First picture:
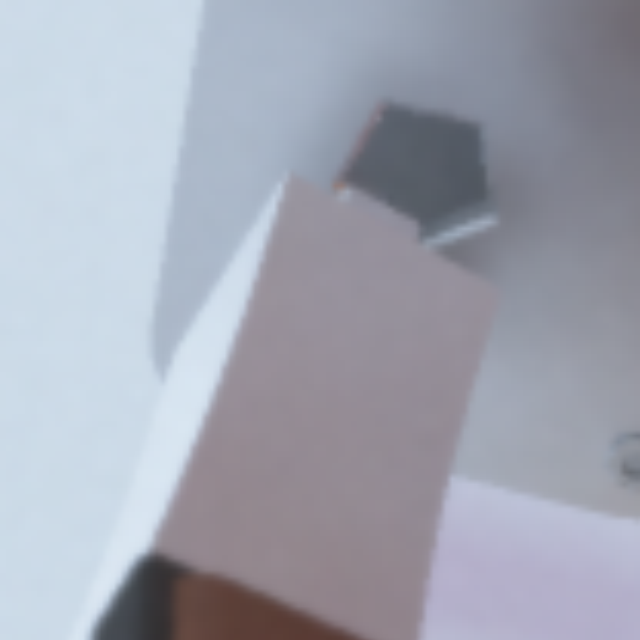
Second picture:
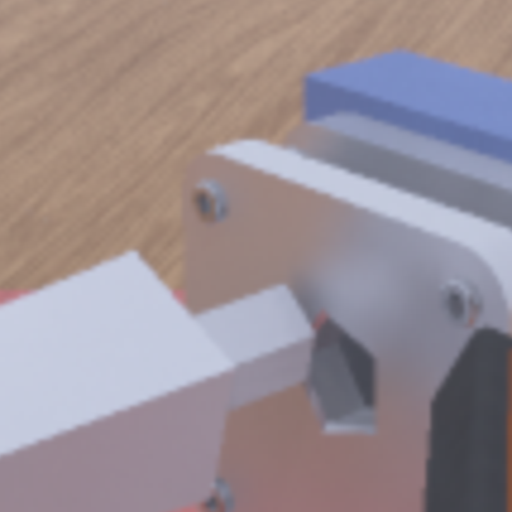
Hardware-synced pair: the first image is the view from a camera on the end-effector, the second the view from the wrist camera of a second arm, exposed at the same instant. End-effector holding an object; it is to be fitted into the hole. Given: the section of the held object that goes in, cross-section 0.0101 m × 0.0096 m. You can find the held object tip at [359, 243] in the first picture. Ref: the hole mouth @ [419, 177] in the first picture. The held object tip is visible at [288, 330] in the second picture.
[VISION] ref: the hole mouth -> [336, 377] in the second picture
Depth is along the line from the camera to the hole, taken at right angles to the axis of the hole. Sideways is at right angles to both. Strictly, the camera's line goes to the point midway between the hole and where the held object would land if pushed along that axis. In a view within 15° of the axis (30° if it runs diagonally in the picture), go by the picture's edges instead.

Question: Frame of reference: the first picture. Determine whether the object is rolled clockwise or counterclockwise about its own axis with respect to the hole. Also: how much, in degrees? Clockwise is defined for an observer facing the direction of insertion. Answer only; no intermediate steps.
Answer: 20° clockwise
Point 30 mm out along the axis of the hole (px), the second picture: [96, 474]

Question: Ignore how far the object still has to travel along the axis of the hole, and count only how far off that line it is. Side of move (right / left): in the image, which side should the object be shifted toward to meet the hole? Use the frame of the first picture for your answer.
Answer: Right

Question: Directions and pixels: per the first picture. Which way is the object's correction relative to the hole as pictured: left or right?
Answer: Right
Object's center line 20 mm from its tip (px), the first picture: [322, 360]
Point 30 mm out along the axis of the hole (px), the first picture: [349, 306]
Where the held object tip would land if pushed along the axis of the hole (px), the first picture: [361, 239]

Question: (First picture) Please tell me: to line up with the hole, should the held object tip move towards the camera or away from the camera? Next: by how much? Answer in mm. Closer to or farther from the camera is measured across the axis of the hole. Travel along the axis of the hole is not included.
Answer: 7 mm towards

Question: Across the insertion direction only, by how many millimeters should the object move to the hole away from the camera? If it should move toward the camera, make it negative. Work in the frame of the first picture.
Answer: -7 mm

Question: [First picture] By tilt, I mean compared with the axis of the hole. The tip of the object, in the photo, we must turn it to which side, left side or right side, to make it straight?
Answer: right
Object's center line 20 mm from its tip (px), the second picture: [121, 393]
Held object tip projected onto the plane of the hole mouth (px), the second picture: [296, 327]
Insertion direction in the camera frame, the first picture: [0.33, -0.29, 0.90]

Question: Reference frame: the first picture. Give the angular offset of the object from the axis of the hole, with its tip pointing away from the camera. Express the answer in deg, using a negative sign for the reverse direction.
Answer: -5

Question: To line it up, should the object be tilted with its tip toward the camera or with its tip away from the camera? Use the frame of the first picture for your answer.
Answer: Tilt it 5° with its tip away from the camera.
